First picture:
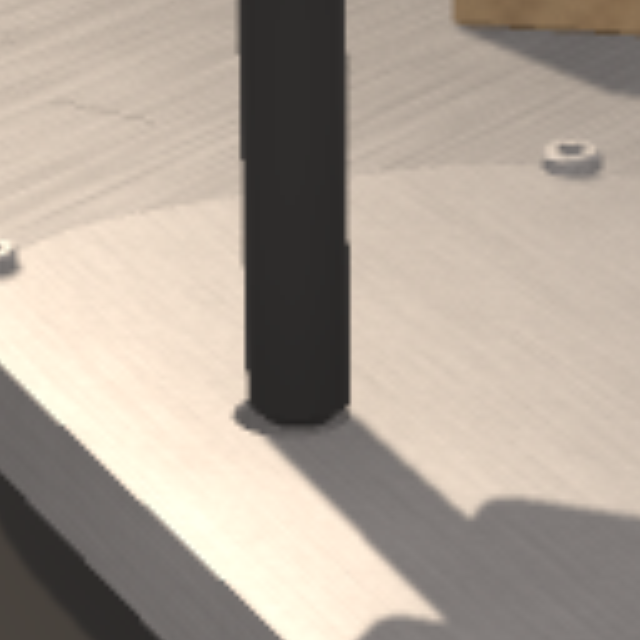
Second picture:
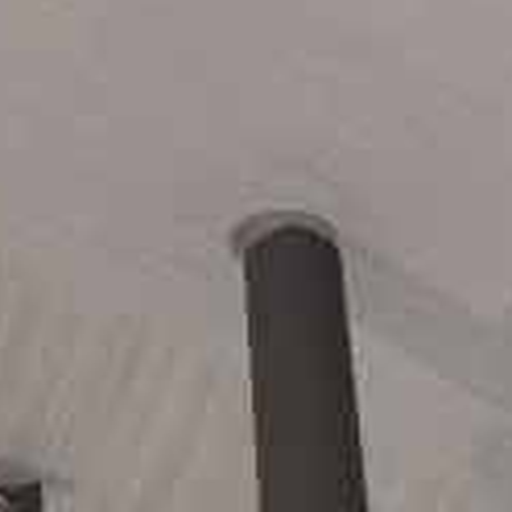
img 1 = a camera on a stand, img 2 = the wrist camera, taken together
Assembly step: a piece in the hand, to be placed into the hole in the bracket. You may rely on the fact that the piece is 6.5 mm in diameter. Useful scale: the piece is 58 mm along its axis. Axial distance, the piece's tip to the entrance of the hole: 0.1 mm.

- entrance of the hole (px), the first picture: [291, 413]
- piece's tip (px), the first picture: [299, 414]
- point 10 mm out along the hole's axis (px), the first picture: [288, 264]
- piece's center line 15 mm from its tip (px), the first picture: [294, 187]
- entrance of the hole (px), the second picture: [282, 242]
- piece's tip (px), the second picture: [291, 246]
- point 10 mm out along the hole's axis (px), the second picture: [293, 386]
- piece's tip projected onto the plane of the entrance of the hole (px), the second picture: [291, 244]
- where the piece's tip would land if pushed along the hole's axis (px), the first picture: [299, 416]

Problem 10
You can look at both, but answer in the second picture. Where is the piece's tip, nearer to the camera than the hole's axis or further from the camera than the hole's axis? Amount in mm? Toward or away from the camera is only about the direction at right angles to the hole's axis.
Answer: 0.3 mm further

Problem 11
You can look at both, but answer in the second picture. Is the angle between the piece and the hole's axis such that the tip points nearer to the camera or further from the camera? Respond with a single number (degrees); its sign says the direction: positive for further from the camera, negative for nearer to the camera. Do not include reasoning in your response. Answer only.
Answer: 0
